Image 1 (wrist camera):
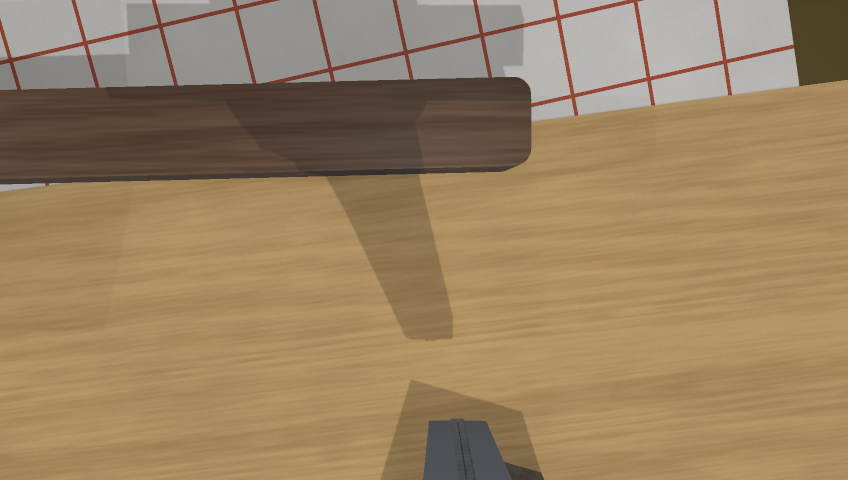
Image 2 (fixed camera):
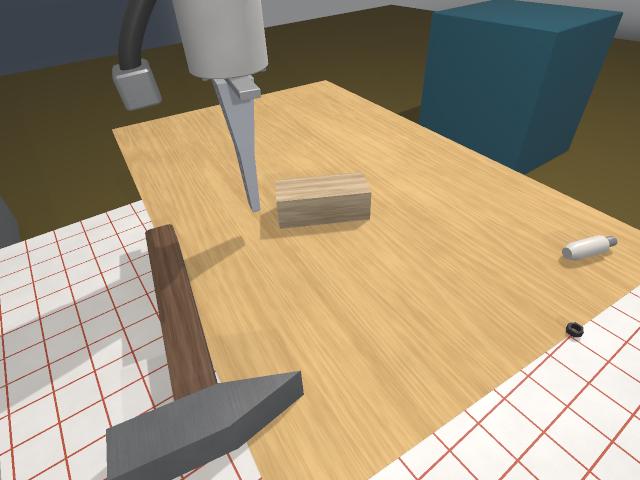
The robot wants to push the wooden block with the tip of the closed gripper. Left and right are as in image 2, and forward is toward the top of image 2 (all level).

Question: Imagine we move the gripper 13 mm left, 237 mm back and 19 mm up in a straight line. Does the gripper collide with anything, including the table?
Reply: No.
